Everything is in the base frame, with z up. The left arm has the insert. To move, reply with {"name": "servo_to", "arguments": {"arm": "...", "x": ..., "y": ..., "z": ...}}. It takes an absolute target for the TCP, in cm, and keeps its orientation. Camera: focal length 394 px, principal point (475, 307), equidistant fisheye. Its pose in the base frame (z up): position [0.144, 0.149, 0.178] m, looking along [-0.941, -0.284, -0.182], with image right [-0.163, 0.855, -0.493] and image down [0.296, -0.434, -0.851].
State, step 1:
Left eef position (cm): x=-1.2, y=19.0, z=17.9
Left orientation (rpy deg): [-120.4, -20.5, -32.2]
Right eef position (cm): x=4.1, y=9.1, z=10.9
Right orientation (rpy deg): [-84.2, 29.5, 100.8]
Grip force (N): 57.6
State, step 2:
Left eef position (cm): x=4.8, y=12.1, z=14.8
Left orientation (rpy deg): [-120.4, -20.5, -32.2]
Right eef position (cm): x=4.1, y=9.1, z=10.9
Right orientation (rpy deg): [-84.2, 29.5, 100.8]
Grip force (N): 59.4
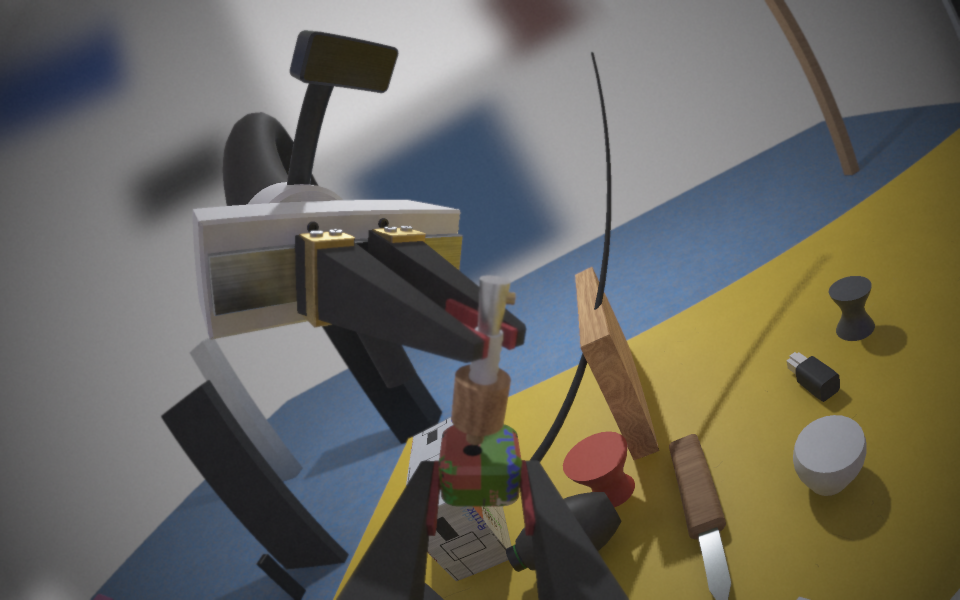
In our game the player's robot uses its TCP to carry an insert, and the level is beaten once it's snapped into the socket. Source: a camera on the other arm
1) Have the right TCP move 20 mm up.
{"name": "servo_to", "arguments": {"arm": "right", "x": 4.1, "y": 9.1, "z": 12.9}}

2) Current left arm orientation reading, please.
[-120.4, -20.5, -32.2]

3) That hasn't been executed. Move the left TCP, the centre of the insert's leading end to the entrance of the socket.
{"name": "servo_to", "arguments": {"arm": "left", "x": 4.9, "y": 11.9, "z": 14.5}}
